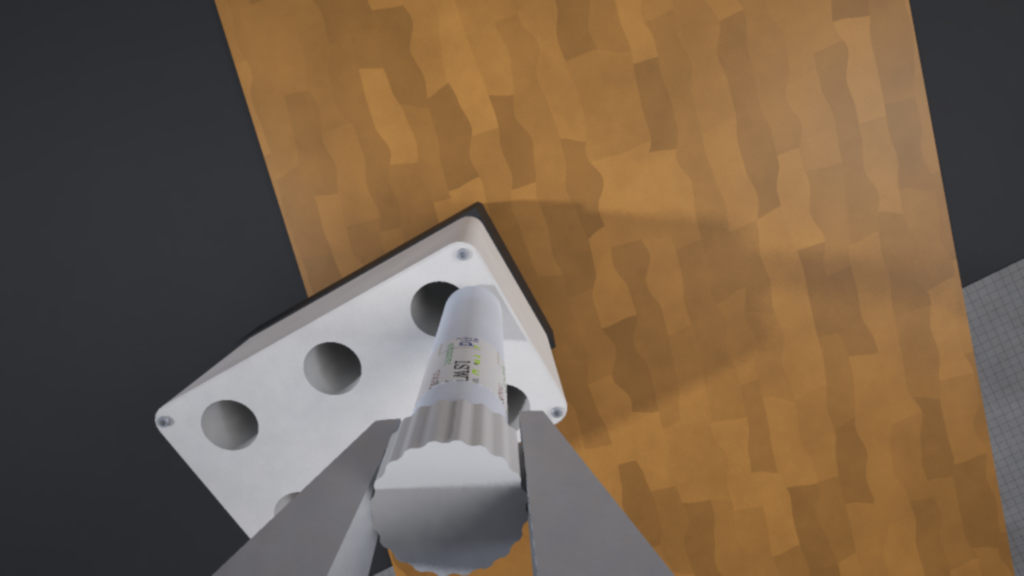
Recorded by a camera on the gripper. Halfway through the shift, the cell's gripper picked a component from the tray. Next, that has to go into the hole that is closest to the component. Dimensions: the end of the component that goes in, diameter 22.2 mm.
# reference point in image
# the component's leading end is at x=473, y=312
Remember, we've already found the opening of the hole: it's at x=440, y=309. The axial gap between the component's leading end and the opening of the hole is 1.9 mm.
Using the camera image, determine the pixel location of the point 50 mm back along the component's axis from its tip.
x=466, y=365
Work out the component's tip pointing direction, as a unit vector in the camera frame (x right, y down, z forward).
[-0.03, -0.25, 0.97]
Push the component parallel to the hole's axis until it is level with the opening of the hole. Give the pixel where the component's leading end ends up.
x=473, y=311
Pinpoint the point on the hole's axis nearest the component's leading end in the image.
x=439, y=311
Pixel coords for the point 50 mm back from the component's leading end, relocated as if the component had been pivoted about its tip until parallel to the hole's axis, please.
x=466, y=365
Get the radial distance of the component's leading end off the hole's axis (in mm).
13 mm
